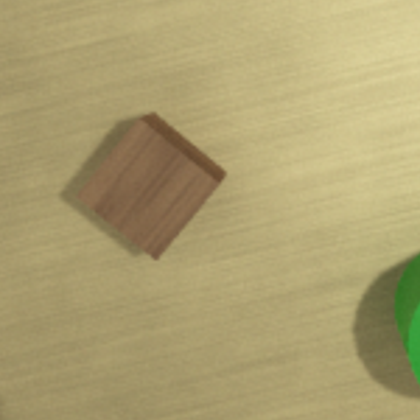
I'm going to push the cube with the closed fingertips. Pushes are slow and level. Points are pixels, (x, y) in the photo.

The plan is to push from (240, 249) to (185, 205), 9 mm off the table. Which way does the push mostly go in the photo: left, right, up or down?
left

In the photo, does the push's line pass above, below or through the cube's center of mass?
Through it

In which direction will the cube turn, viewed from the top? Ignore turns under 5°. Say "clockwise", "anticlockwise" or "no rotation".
no rotation
